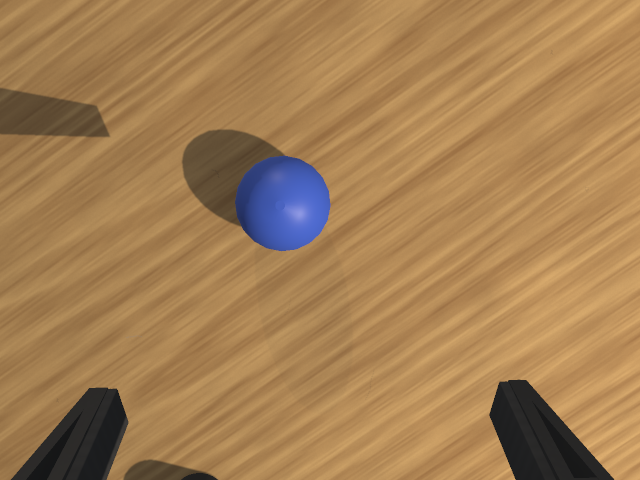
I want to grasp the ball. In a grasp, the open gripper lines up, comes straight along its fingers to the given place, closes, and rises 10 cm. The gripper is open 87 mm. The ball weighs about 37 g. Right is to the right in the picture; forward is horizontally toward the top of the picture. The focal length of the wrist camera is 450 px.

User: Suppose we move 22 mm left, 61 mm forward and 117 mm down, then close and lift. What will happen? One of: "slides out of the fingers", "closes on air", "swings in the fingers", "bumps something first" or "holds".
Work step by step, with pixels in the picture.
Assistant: Open fingertips: (170, 165) and (353, 164)
Their height above the table: 42 mm
Way in: clear.
The fingers overlap it by 8 mm from their tips.
They meet a corner or a slope.
That's too steep for friction to hold.
Answer: slides out of the fingers
